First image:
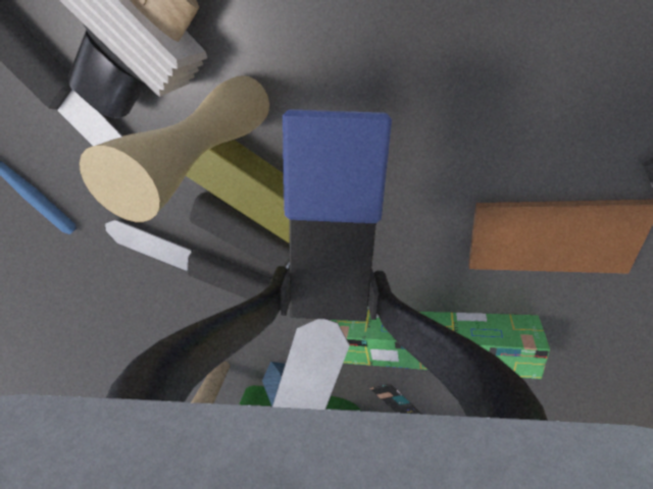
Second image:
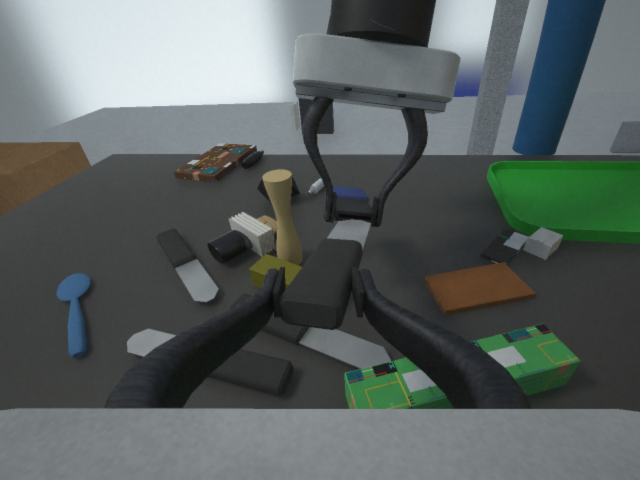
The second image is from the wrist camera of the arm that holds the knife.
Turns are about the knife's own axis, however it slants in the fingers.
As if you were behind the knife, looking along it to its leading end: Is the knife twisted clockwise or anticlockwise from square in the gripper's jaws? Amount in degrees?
0°
